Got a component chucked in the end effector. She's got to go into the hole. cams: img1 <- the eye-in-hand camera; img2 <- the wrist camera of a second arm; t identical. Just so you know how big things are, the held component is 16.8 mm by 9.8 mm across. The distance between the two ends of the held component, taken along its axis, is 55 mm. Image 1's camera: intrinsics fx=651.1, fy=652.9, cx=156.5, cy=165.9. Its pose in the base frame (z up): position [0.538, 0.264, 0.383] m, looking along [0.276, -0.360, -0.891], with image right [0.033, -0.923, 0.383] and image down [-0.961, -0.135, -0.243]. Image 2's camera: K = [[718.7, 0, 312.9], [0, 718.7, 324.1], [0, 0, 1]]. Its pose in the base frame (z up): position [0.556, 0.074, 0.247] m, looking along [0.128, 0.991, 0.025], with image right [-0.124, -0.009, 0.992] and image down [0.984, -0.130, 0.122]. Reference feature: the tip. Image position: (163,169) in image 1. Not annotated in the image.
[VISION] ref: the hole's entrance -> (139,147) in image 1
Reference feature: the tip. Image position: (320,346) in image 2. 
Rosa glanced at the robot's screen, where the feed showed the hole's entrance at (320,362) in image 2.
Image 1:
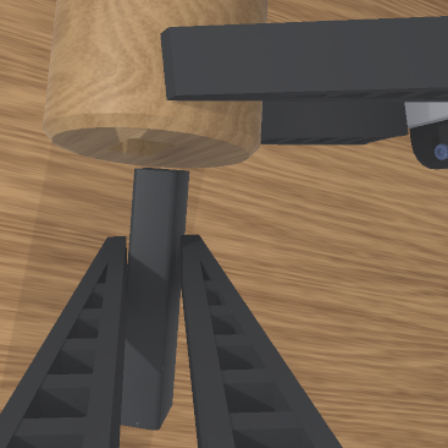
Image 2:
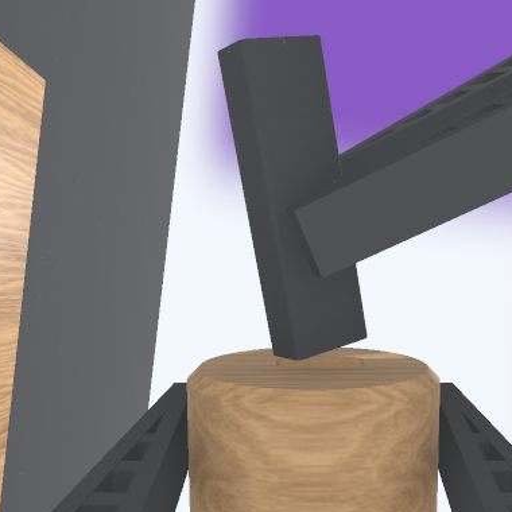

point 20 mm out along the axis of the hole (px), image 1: (132,237)
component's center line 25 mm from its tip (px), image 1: (155,279)
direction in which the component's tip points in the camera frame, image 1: [0.07, -1.00, -0.02]
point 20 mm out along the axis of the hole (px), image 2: (320,261)
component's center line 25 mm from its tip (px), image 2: (298,216)
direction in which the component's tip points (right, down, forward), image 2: [0.17, 0.96, 0.20]
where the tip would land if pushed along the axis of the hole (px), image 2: (320,367)
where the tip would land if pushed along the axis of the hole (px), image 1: (164,151)

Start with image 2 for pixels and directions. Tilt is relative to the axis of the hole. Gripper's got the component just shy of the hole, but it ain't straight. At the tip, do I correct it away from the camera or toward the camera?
Toward

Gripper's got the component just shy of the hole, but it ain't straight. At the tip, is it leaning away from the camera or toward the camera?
Away

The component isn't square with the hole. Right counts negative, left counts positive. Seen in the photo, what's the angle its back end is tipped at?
9.5°

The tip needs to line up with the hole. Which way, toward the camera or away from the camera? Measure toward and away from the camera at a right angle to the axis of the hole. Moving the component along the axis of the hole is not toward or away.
away

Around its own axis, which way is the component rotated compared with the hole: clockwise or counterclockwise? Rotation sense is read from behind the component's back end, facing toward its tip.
counterclockwise

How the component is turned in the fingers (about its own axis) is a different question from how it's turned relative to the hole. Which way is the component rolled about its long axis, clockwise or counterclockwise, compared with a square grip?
counterclockwise

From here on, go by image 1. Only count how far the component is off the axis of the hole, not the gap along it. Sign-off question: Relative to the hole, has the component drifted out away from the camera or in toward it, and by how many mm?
Out away from the camera, 2 mm

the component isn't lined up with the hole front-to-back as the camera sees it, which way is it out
back, away from the camera
